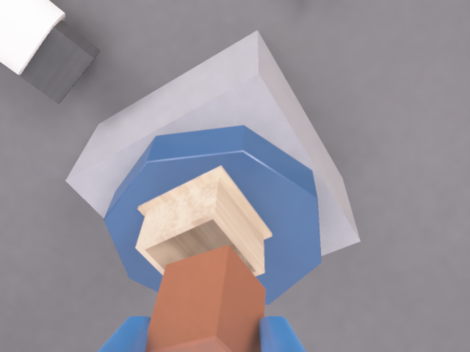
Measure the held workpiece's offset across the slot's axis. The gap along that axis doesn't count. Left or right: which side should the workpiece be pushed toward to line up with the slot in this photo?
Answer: left

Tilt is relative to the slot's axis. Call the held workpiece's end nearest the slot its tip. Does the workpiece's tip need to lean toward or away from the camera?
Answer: It needs to lean away from the camera.

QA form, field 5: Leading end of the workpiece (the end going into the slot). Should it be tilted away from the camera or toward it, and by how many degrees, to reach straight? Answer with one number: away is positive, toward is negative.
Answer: 4°

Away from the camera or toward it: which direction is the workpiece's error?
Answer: Toward the camera.

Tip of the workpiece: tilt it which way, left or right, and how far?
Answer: 3° to the left

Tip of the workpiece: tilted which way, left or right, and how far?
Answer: 3° to the right

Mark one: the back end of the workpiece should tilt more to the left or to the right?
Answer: right

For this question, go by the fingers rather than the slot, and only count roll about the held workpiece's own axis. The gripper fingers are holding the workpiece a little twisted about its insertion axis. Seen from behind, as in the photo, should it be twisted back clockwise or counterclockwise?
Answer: Clockwise
